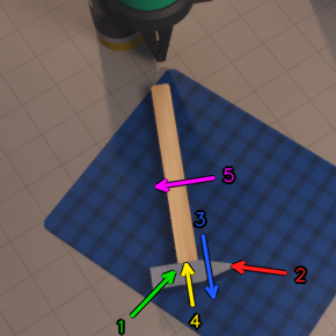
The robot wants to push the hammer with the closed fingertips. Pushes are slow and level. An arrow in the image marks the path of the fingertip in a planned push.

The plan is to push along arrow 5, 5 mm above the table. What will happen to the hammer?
It slides, and turns counterclockwise by about 20° (seen from above).
